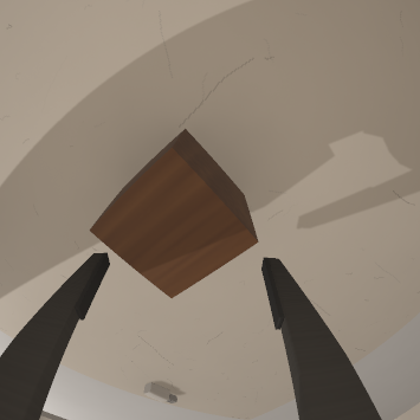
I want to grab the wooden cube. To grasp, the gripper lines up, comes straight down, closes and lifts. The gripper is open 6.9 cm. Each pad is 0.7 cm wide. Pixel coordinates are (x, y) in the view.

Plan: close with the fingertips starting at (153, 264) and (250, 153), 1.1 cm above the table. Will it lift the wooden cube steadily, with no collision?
Yes
